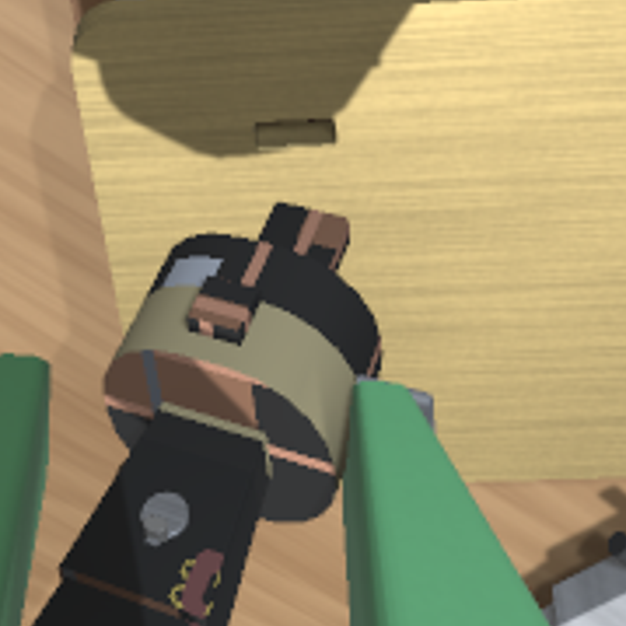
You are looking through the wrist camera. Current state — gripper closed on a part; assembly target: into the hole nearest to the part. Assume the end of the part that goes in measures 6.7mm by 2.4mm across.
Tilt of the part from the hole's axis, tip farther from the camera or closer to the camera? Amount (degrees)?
Closer, 1°
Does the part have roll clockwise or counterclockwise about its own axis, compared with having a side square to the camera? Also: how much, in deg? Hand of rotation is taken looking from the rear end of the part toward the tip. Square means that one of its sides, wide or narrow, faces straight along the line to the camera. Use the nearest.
Counterclockwise, 21°
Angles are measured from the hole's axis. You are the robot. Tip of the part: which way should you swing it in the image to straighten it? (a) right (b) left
b
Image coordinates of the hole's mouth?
(294, 134)
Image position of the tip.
(313, 218)
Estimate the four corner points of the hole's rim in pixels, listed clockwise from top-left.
(253, 123), (334, 119), (336, 144), (256, 148)
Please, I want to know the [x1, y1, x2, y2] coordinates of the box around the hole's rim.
[253, 119, 336, 148]
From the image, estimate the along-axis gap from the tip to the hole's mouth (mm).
9.4 mm
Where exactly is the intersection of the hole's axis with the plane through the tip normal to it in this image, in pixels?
(296, 213)
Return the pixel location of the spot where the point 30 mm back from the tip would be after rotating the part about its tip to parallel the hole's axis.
(326, 561)
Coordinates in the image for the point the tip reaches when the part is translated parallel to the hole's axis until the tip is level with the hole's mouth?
(310, 138)
